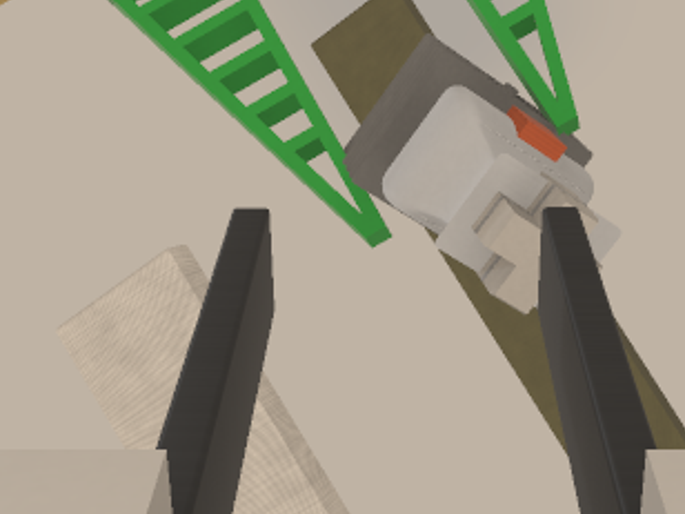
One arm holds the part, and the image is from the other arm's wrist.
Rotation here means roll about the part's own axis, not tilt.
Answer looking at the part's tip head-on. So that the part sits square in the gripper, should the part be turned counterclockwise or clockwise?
clockwise
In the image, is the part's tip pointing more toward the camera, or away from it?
toward
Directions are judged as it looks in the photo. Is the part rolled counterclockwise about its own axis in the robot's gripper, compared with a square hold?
yes
